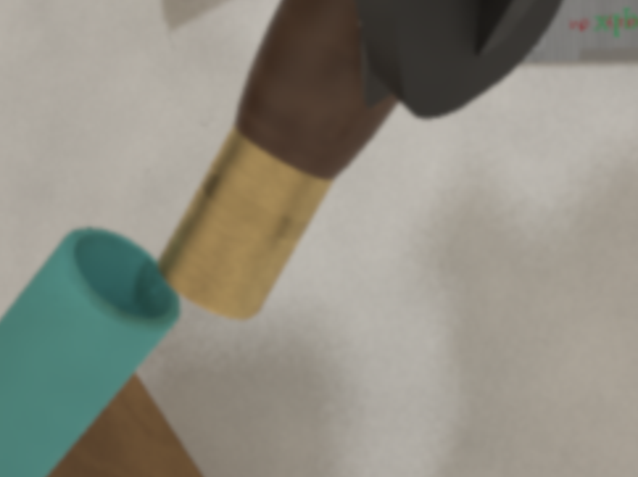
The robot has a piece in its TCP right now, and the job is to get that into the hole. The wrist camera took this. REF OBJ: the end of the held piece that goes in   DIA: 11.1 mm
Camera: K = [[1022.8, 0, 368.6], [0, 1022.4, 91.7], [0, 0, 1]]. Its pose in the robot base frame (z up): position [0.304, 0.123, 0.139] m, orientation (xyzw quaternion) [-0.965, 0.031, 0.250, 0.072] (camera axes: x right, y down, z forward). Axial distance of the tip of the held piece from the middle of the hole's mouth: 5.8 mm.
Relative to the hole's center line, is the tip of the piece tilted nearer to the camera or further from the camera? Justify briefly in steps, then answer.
If it were straight, the piece would be seen about 62° from end-on
It's seen about 70° from end-on
Its back end leans 70 - 62 = 8° further from the camera, so its tip points nearer to the camera
Answer: Nearer
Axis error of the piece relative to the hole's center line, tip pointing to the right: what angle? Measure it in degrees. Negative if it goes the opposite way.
10
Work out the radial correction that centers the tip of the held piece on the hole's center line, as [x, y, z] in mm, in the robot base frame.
[-4.9, 5.3, 1.6]
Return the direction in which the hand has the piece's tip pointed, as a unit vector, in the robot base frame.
[-0.56, -0.83, 0.04]
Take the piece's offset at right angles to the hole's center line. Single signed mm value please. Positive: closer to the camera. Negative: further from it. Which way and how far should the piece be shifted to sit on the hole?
-2.1
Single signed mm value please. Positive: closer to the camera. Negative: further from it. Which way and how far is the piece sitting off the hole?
2.1
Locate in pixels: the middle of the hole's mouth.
(124, 275)
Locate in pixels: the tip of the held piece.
(207, 288)
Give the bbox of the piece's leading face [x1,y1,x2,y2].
[158, 258, 255, 319]
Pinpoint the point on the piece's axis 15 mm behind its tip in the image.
(282, 155)
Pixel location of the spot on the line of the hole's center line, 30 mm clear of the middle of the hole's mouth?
(307, 50)
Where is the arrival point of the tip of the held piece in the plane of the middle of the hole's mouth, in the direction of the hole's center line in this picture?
(172, 329)
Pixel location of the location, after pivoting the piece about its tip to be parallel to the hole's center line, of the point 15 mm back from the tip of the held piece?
(301, 177)
